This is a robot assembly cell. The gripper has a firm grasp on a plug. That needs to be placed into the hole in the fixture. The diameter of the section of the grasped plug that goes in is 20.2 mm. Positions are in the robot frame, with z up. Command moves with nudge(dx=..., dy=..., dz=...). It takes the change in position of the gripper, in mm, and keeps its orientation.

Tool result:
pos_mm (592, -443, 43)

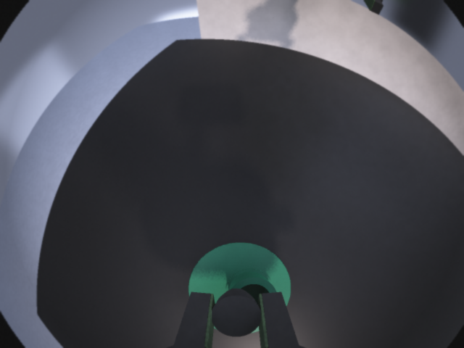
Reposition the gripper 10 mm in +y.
nudge(dx=0, dy=10, dz=0)
